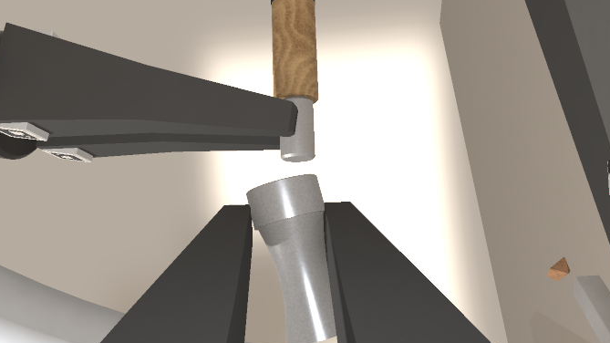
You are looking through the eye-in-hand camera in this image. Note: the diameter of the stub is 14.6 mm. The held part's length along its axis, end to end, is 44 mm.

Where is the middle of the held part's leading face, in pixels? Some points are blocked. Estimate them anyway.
(281, 184)
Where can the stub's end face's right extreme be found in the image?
(312, 158)
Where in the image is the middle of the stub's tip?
(297, 159)
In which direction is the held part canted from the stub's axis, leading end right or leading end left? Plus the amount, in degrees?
left, 13°
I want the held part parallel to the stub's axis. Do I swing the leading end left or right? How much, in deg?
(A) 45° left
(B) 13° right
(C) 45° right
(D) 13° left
B
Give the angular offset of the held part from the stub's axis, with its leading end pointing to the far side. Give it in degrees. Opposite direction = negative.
-1
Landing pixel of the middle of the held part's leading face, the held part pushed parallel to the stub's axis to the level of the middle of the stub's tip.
(279, 117)
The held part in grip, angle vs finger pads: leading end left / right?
left
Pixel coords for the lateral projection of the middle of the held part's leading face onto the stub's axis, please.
(299, 209)
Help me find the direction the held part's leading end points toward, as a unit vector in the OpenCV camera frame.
[-0.25, -0.94, 0.23]
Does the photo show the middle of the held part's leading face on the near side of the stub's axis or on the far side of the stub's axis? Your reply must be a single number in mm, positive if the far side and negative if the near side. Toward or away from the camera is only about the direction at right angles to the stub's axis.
-63.4
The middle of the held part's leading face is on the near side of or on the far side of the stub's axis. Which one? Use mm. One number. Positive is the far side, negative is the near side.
-63.4
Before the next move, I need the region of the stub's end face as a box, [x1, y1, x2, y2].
[282, 156, 312, 162]
